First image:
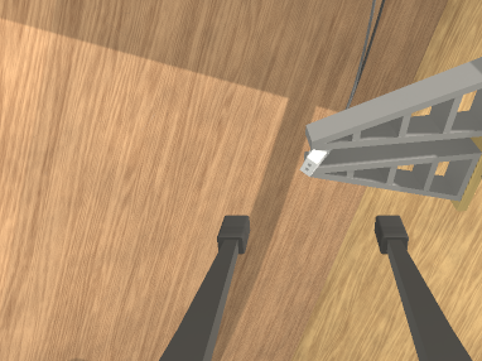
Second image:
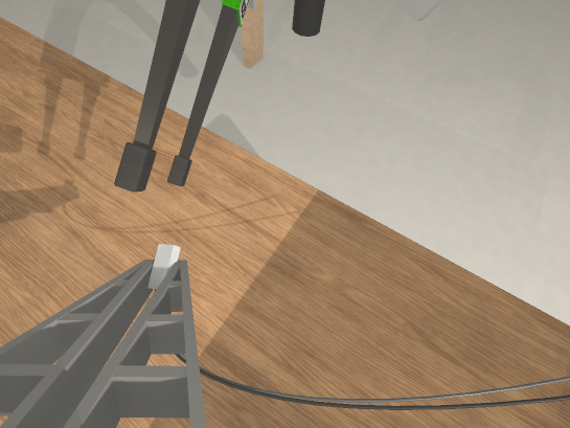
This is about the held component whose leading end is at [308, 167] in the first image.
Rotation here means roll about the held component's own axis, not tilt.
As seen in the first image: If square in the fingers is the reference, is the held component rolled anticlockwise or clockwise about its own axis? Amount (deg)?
Clockwise, 20°
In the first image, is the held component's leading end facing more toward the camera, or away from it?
Toward
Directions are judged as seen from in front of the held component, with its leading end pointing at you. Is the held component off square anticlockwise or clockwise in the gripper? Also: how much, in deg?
Clockwise, 20°
